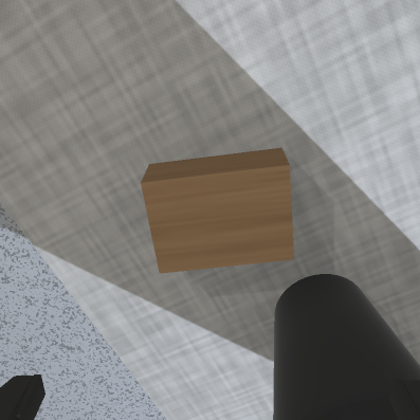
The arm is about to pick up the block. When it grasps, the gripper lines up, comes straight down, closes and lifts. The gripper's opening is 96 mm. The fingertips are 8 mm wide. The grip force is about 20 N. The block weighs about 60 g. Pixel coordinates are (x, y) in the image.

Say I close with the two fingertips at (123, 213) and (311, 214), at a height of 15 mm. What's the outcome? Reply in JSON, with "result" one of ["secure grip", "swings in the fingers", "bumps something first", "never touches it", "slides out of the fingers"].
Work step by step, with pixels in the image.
Way in: clear.
The fingers overlap it by 15 mm from their tips.
Width at the pads: 69 mm
Once gripped, the pads press on it about 5° from head-on.
Weight: about 60 g
Center of mass: (220, 210), 2 mm horizontally from the middle of where it's gripped
The pads can hold that.
Answer: {"result": "secure grip"}
